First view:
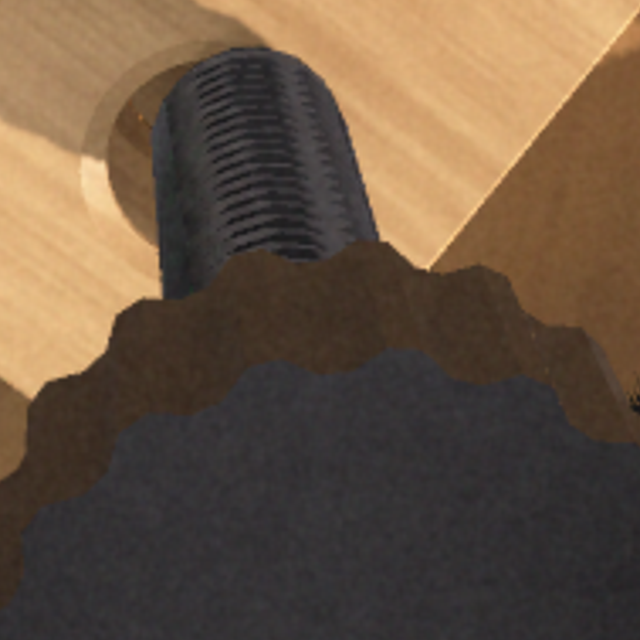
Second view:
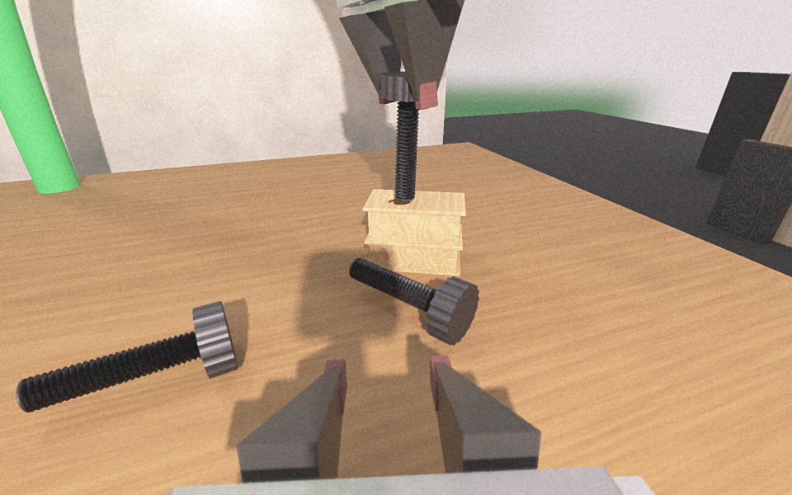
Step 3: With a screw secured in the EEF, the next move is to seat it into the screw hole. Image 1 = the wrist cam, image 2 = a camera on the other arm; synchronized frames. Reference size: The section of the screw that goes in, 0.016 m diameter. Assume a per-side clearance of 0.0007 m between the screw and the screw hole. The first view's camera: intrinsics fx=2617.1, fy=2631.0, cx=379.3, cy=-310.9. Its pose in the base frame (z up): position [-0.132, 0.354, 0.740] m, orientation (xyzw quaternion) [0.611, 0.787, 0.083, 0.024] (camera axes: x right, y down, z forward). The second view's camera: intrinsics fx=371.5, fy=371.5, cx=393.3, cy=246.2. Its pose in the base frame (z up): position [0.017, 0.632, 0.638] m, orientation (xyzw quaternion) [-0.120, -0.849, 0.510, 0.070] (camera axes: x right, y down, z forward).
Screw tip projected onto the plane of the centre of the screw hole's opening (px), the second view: [404, 200]
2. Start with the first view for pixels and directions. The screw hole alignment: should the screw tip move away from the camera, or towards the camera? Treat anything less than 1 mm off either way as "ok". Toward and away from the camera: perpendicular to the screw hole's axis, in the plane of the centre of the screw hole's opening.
Away
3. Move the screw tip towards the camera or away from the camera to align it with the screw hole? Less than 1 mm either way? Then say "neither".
Away
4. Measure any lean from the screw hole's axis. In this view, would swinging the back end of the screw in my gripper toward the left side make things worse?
No
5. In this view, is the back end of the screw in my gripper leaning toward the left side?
No
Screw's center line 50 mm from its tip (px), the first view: [298, 403]
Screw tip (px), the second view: [404, 197]
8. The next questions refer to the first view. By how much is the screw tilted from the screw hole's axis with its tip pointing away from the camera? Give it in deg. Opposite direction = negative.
0.0
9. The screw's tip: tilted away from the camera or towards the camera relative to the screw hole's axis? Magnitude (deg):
0.0°
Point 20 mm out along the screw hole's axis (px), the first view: [212, 258]
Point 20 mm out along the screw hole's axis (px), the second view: [399, 174]
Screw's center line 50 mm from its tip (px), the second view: [407, 131]
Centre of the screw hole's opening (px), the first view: [211, 166]
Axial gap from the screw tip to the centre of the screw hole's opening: 2.4 mm
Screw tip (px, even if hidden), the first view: [248, 138]
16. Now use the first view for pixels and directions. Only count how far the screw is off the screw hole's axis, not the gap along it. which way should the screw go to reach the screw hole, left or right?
left
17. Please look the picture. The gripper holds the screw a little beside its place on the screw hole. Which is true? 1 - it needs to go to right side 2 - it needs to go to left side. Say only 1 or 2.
2
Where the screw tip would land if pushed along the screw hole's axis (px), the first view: [248, 129]
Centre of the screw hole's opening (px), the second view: [399, 199]
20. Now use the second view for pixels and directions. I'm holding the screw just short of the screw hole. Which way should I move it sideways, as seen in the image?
Left.
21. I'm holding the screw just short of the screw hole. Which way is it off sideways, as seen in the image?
Right.
